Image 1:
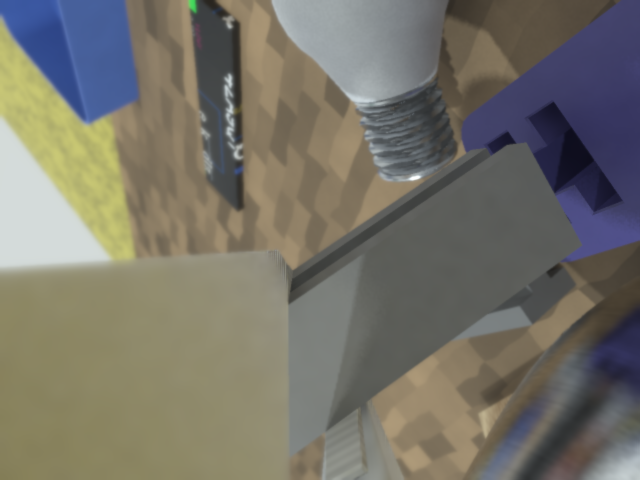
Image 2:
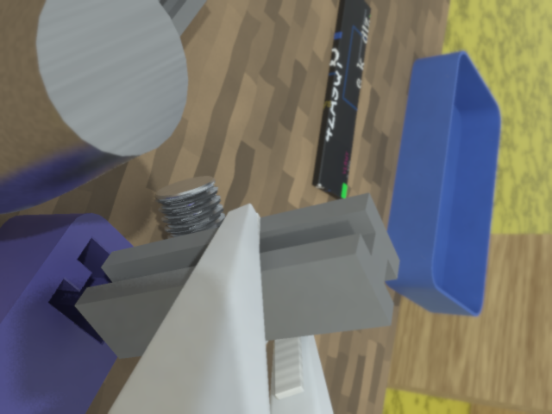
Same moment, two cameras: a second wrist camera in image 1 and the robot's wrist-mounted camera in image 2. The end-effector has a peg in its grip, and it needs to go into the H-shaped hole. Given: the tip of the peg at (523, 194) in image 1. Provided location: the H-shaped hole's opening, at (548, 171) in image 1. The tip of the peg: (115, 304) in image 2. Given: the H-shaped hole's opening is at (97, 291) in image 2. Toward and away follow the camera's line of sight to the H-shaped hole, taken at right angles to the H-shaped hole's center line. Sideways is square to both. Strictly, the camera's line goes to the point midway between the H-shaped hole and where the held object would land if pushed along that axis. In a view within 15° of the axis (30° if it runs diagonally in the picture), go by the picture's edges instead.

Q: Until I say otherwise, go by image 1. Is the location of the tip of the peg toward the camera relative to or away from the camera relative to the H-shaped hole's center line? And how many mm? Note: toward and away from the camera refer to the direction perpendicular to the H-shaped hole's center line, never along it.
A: Toward, 4 mm
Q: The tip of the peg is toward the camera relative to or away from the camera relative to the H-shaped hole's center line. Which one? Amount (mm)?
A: Toward, 4 mm
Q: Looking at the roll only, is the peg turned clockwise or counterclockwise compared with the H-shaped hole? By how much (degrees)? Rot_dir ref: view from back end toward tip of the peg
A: Clockwise, 11.0 degrees
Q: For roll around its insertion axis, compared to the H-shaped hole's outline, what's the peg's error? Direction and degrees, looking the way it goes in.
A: Clockwise 11.0°
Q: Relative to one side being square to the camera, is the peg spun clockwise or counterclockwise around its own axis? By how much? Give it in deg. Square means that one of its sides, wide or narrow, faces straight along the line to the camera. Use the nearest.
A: Clockwise, 17.3 degrees
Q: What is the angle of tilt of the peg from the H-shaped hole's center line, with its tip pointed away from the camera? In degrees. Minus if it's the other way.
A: -14.4
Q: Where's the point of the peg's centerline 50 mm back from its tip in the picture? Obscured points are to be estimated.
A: (318, 337)
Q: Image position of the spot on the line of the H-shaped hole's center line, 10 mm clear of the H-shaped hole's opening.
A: (518, 195)
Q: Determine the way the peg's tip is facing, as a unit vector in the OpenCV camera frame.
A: [0.82, -0.55, 0.16]
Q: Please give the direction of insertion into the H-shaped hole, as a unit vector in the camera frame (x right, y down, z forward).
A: [0.75, -0.52, 0.40]
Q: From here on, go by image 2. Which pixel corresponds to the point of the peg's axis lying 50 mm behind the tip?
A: (259, 278)
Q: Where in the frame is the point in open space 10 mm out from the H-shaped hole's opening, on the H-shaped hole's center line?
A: (117, 293)
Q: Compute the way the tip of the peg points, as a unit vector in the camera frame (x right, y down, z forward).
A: [-0.87, 0.21, 0.45]
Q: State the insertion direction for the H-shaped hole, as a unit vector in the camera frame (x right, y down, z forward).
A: [-0.79, 0.02, 0.61]
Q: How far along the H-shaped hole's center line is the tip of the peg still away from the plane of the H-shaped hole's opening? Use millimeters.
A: 12 mm
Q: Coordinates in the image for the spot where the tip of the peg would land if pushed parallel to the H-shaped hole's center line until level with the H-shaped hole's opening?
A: (91, 301)
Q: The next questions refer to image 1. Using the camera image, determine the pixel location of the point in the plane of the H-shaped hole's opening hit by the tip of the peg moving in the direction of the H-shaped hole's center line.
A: (560, 165)
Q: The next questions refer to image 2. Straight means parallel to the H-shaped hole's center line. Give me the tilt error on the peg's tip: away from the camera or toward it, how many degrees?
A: Toward the camera, 7.8°
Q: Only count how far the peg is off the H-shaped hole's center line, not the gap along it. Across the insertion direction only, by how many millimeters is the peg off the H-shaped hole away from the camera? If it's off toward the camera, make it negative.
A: -2 mm
